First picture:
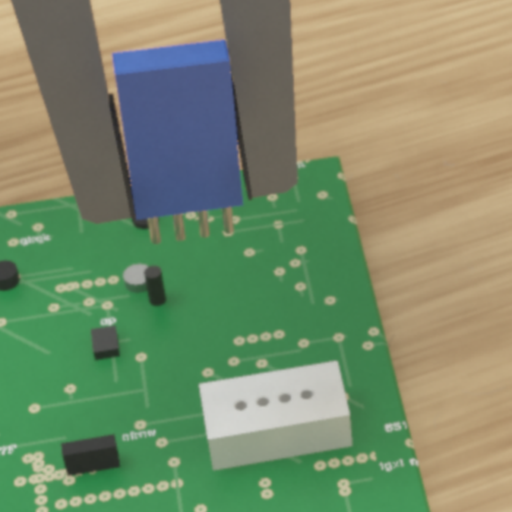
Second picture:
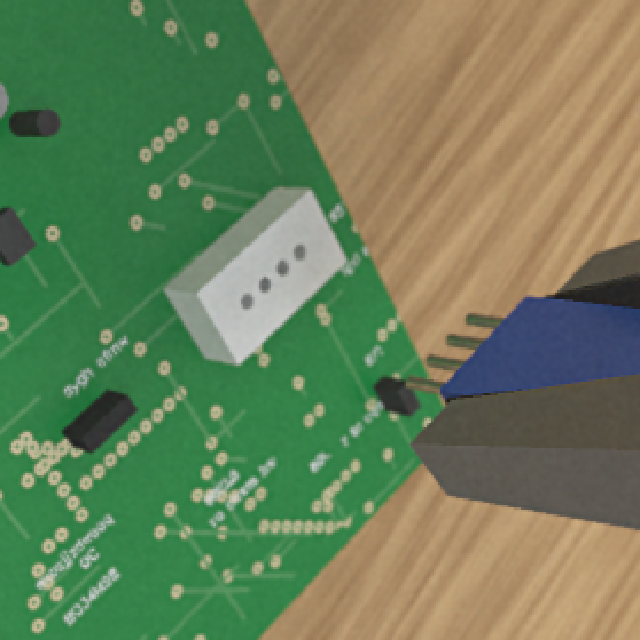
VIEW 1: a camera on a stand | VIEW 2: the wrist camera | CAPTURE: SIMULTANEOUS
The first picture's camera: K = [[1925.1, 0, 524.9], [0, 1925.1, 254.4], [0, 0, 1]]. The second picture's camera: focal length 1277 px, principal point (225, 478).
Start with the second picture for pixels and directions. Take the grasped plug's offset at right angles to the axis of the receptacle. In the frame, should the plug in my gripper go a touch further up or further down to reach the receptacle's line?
up
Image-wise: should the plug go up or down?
Up
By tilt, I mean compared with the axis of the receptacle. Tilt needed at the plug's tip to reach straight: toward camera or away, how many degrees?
Away, 2°
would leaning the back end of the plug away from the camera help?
no
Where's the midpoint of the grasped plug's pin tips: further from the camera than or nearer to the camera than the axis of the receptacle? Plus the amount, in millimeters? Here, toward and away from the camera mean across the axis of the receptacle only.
nearer, 6.4 mm
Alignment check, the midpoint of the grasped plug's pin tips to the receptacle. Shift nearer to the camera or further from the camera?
further
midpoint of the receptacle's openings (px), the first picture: (273, 399)
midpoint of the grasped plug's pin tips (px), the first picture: (192, 235)
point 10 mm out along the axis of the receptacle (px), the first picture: (268, 356)
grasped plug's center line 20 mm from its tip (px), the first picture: (179, 132)
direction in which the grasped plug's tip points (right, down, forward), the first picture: [-0.04, 0.70, 0.71]
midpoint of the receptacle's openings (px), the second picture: (274, 276)
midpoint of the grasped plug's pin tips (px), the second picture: (440, 350)
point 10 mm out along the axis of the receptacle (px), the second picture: (324, 282)
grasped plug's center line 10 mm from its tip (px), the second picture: (515, 362)
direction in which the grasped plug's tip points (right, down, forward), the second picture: [-0.62, -0.20, 0.76]
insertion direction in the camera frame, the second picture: [-0.59, -0.20, 0.78]
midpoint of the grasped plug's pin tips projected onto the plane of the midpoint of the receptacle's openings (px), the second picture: (229, 315)
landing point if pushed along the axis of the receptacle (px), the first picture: (219, 407)
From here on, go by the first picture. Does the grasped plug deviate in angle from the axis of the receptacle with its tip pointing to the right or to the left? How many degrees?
left, 1°
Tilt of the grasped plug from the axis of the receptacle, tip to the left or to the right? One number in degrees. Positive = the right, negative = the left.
-1
